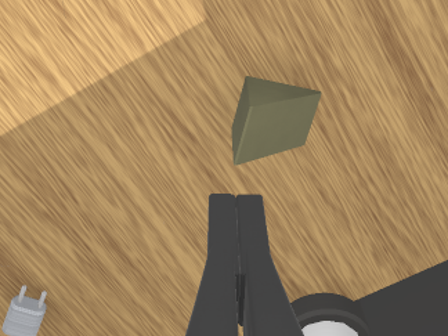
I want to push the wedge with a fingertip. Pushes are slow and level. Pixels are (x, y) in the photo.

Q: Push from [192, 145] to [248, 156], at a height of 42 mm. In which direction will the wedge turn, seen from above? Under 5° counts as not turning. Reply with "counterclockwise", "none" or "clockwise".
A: counterclockwise
